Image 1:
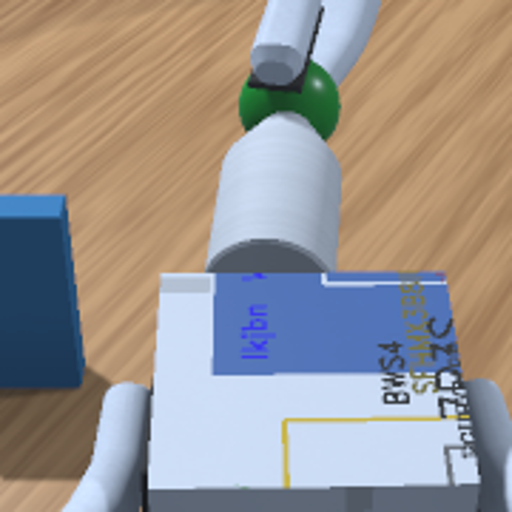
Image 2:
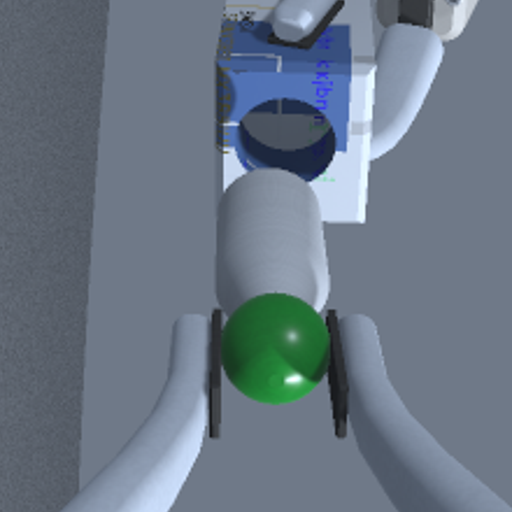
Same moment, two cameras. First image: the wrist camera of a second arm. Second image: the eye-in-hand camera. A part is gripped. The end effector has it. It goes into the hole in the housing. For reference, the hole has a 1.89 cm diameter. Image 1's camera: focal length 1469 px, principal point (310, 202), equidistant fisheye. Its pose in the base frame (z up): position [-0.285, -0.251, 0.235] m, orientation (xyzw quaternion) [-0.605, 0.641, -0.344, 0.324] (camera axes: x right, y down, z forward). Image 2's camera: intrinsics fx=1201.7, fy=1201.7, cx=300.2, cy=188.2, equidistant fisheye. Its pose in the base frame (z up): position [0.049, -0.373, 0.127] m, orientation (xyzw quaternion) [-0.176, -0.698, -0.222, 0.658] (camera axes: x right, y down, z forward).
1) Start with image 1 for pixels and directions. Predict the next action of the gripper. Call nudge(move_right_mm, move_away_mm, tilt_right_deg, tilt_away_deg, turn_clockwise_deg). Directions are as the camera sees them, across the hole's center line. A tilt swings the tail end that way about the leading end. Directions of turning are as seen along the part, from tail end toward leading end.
nudge(4.8, -2.1, -5, 3, 0)
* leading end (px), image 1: (268, 290)
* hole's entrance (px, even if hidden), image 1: (308, 361)
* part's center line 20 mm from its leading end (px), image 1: (279, 196)
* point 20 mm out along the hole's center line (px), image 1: (303, 261)
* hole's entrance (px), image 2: (285, 143)
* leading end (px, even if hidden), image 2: (268, 213)
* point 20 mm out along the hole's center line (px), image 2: (281, 200)
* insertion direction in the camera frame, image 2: [0.02, -0.52, 0.85]
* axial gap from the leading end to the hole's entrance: 17 mm
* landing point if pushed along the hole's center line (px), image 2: (272, 165)
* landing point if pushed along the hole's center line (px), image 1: (270, 374)
